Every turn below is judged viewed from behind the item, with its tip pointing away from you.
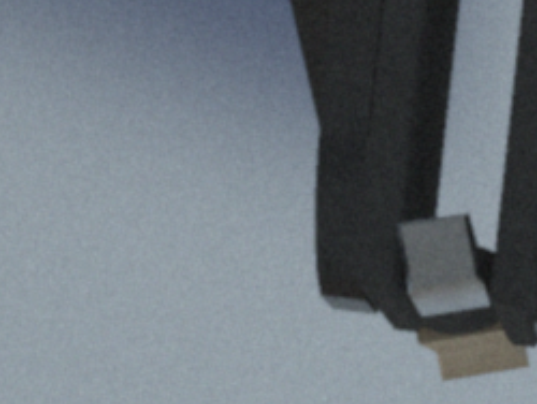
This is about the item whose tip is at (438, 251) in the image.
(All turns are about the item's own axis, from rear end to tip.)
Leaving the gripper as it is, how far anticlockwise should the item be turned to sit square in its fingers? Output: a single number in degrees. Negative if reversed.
17.1

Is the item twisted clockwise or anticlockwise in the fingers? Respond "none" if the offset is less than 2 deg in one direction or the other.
clockwise
